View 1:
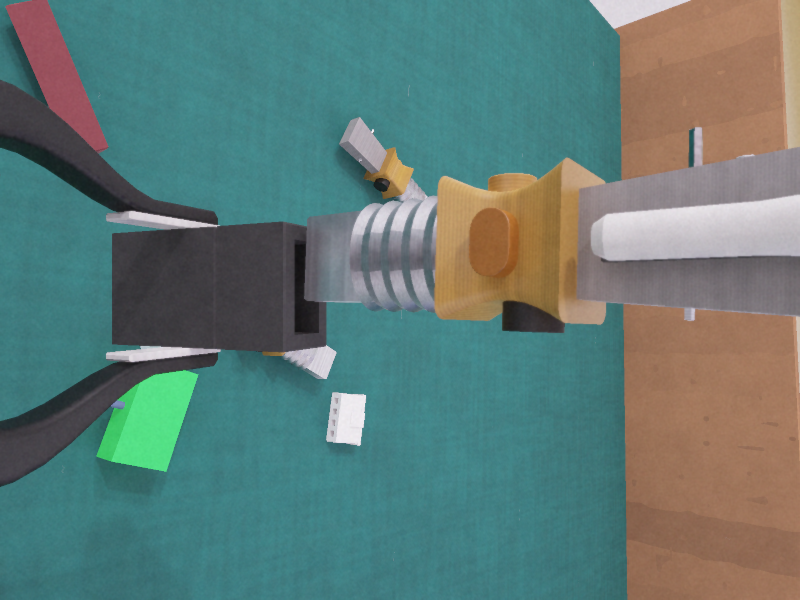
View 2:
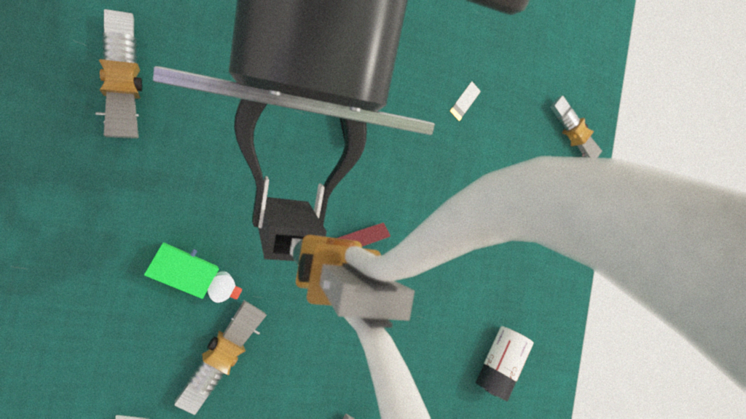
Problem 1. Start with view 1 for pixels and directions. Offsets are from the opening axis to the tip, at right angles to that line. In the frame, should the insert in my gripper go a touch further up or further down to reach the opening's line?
down

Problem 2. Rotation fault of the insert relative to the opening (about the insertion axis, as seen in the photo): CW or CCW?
CW

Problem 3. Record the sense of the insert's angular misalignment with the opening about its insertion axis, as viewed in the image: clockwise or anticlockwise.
clockwise

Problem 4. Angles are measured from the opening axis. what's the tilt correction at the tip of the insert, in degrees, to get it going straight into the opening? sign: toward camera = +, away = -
+13°

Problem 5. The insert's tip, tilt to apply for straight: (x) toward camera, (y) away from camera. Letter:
x

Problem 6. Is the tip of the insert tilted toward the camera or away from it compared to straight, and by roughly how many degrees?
Away from the camera, 13°

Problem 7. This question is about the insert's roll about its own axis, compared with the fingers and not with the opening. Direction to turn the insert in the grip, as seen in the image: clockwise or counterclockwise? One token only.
counterclockwise
